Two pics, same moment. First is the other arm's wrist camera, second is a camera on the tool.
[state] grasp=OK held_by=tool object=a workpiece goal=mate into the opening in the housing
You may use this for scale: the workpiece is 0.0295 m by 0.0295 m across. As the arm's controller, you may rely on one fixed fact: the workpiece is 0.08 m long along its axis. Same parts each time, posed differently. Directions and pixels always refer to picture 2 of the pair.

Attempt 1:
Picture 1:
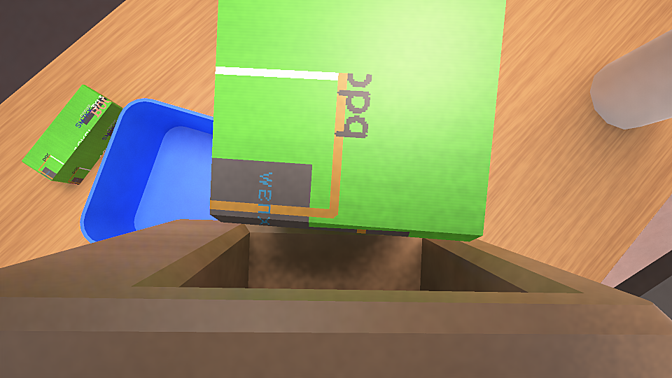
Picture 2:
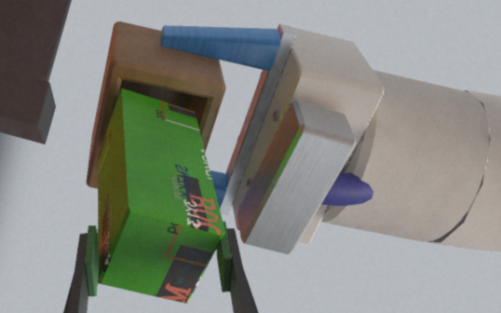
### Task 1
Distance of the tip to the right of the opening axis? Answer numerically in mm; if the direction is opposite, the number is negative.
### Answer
-3.9

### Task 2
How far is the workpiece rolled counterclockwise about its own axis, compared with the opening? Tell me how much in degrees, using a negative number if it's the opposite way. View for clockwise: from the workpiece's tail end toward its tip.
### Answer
-7

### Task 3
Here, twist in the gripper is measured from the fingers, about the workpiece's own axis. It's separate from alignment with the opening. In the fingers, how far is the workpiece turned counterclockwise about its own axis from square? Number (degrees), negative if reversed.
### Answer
-22
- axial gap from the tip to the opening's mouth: 3.8 mm

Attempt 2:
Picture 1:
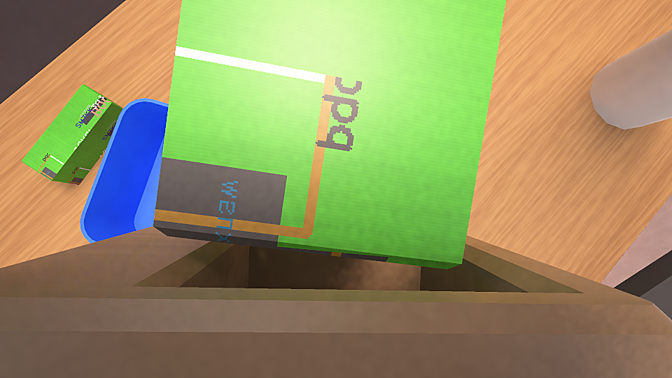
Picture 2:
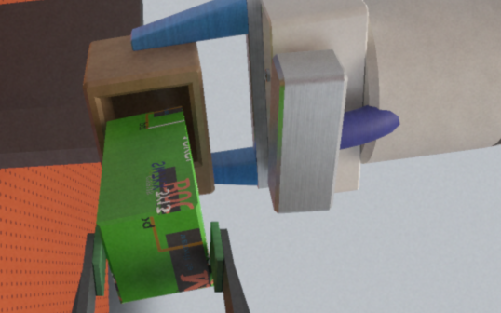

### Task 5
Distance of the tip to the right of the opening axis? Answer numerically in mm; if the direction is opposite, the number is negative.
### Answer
+0.3

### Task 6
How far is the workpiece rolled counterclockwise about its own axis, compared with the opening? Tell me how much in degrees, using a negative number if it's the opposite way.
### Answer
+3

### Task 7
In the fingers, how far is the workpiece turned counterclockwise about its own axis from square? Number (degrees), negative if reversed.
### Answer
+10
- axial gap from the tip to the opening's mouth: 2.1 mm

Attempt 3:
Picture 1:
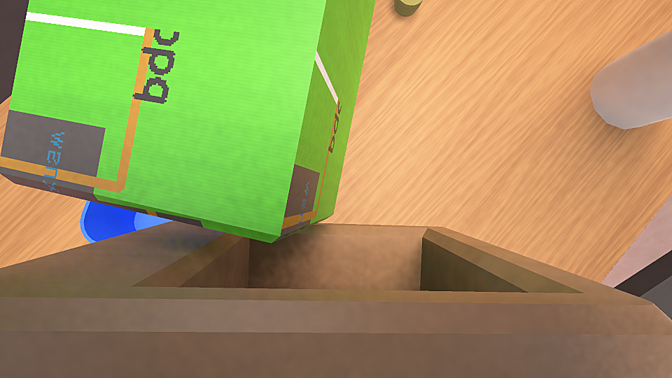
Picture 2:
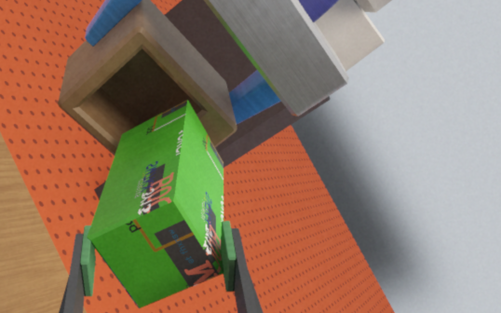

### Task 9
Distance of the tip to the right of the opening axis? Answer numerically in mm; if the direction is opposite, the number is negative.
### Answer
+12.0

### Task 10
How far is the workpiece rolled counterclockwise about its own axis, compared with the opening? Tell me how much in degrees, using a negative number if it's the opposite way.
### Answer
-12

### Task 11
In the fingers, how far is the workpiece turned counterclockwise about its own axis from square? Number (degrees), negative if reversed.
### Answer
+29
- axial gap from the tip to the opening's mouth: 4.7 mm

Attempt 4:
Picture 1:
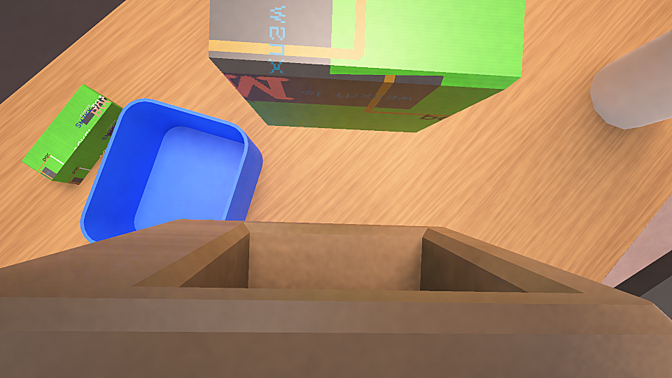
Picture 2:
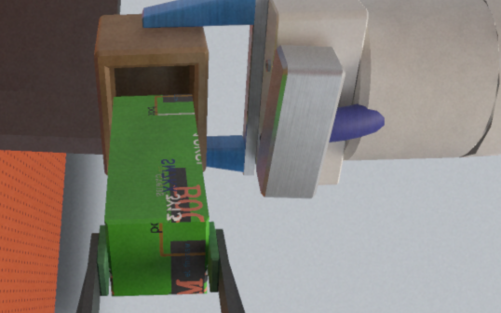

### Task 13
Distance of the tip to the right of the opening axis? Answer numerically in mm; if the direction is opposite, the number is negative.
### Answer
0.0

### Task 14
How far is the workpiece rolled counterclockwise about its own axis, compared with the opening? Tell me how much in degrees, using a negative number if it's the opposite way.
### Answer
0

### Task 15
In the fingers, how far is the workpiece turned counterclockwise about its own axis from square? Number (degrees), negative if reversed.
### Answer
0
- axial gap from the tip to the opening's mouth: 18.6 mm
